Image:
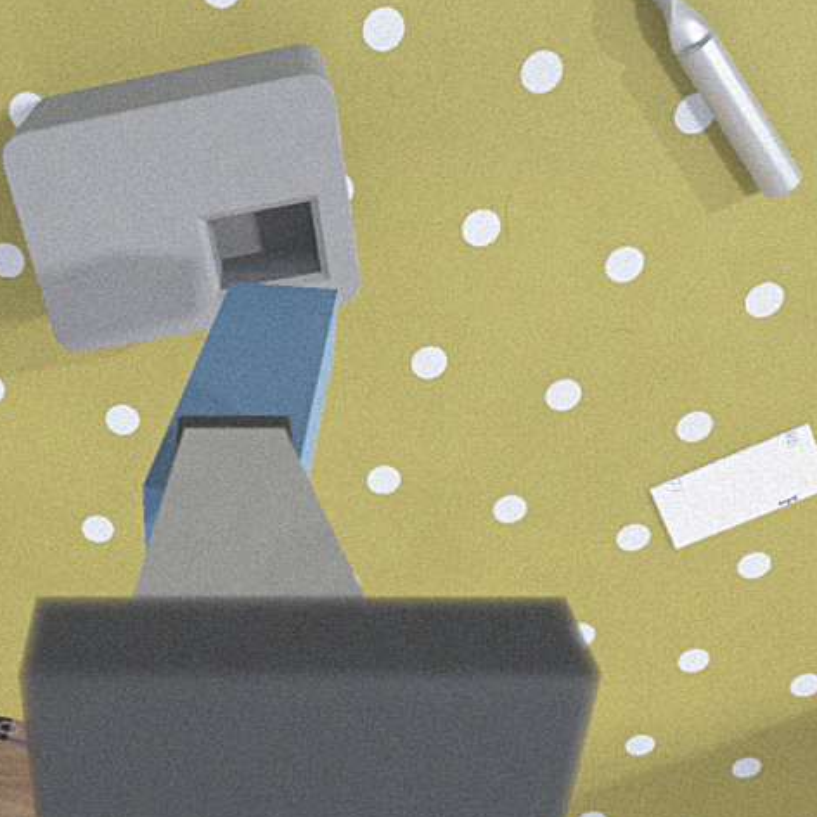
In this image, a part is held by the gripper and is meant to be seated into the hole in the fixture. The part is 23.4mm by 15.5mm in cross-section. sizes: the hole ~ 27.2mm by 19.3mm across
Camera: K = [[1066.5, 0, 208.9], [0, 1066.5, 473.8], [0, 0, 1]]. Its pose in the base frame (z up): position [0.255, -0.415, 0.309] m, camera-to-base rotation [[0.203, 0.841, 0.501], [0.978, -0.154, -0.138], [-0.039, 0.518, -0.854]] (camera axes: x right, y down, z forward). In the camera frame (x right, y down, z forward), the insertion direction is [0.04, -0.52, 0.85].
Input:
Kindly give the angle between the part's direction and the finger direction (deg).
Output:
11

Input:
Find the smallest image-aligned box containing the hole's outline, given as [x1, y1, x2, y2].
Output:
[205, 203, 321, 293]

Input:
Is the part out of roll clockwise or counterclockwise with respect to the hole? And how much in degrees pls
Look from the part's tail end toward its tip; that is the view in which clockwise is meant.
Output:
12 deg clockwise

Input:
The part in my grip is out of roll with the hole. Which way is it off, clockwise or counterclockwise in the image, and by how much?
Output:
Clockwise, by 12°.

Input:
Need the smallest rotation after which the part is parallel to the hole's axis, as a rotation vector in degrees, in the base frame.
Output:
[-9, 0, 0]

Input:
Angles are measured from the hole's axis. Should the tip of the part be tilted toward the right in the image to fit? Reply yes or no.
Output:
no

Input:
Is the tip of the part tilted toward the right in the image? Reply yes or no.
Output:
yes

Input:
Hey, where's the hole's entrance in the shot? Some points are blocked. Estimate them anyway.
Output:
[264, 249]

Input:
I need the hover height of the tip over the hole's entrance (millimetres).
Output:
46.1

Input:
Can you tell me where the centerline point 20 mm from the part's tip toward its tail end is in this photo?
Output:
[270, 358]

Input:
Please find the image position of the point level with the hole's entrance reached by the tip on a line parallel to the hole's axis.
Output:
[279, 247]

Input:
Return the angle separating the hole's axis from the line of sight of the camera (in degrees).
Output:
19

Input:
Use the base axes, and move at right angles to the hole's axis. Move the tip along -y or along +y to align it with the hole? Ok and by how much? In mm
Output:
3.9 mm -y

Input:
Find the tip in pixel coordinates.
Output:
[282, 317]

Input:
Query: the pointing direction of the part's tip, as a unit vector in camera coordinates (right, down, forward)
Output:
[0.18, -0.54, 0.82]

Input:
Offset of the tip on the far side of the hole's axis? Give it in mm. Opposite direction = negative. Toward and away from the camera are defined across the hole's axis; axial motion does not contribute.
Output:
-0.2

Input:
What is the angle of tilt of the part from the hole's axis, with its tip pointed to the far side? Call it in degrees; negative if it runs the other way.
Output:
-1
